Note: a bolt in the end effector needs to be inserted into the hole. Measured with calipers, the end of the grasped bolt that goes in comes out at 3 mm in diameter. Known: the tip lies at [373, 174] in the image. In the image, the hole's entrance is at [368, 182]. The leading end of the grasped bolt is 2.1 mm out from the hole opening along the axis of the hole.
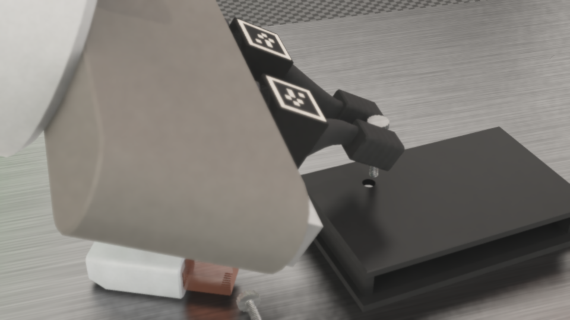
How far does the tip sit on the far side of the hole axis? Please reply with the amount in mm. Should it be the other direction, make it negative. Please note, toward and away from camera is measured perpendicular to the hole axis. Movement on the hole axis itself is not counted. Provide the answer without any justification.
1.9
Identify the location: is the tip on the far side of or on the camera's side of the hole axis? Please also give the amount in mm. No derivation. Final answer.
1.9 mm to the far side
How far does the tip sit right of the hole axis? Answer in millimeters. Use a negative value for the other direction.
1.3
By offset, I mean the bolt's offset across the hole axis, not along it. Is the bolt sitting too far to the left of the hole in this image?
No
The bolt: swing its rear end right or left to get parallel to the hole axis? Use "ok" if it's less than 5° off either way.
ok
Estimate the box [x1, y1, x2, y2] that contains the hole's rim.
[362, 178, 375, 186]
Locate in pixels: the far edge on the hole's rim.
[369, 179]
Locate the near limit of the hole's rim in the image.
[368, 186]
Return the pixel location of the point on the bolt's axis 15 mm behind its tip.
[376, 138]
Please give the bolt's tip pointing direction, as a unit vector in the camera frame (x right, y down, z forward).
[0.00, 0.81, 0.59]
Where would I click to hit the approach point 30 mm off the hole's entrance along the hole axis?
[375, 106]
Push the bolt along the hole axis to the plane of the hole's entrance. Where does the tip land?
[373, 180]
